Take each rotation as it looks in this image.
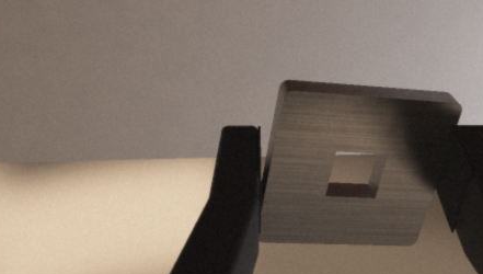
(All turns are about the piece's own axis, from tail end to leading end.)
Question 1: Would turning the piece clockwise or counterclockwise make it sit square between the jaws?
Counterclockwise
